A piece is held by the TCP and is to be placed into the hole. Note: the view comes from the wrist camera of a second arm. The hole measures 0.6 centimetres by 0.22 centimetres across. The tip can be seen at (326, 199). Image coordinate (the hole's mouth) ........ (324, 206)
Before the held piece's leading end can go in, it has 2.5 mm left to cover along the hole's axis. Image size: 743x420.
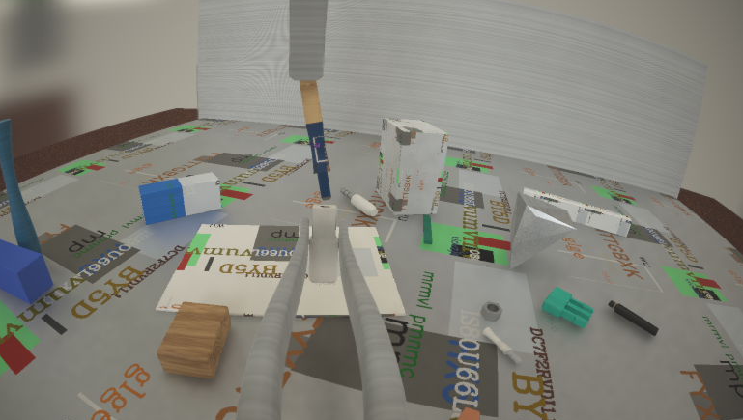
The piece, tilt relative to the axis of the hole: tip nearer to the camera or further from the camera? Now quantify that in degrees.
2 deg further
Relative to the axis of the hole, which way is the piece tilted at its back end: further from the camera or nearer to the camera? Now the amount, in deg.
2 deg nearer
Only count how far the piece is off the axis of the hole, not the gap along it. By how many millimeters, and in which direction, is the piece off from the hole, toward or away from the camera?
4 mm away from the camera
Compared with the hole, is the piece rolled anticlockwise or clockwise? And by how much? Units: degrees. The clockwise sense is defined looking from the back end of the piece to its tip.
Can't tell exactly from this view: somewhere between 13 deg clockwise and 33 deg anticlockwise. I'd look again from closer, or from another side.
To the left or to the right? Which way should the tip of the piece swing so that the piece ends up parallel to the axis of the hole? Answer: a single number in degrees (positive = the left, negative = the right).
11
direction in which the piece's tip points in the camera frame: [0.14, 0.95, 0.28]
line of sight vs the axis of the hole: 77 deg
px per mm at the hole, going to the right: 2.0
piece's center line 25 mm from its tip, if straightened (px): (328, 150)
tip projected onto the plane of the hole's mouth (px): (326, 204)
